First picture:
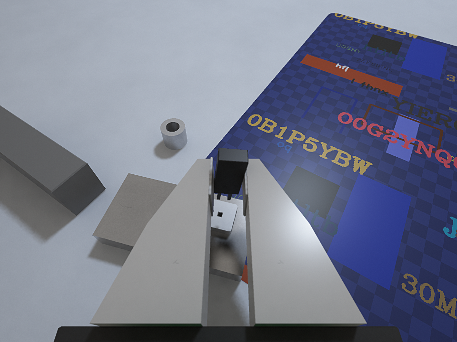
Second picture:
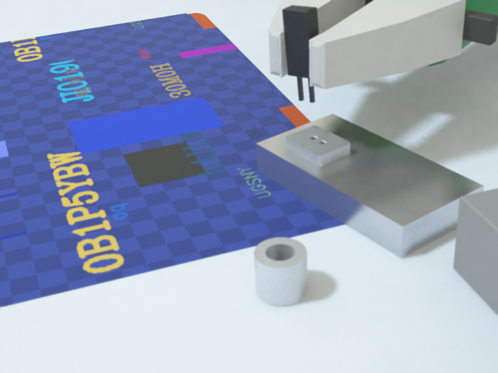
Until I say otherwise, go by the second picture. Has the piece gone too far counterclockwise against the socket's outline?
Yes
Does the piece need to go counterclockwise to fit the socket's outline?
No
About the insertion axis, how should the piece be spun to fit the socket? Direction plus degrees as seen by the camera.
CW 15°
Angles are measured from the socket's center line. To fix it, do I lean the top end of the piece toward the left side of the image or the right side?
Right side
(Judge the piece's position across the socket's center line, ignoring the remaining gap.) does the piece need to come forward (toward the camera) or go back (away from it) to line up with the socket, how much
forward, 2.0 mm
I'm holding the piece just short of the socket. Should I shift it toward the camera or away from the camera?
I should shift it toward the camera.
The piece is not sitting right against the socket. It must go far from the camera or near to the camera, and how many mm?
Near to the camera, by 2.0 mm.
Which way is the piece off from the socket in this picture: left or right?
left
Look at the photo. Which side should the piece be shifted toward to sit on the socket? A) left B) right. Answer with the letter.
B
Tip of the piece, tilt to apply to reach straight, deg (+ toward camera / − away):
-4°
